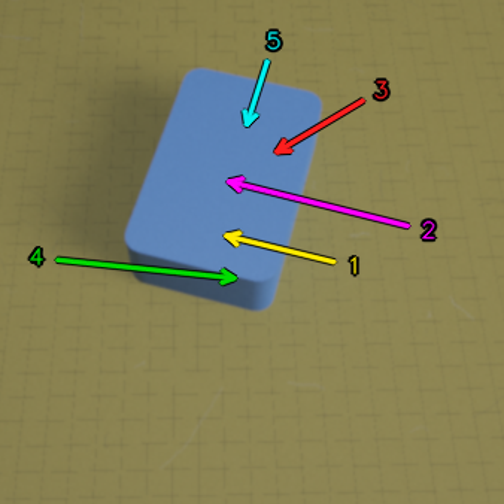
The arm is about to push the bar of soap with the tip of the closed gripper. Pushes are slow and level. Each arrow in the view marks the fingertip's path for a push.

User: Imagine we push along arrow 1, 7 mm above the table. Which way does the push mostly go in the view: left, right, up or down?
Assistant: left

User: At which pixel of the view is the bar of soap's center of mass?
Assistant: [227, 185]

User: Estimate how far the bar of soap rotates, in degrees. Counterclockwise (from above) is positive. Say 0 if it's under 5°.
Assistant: -30
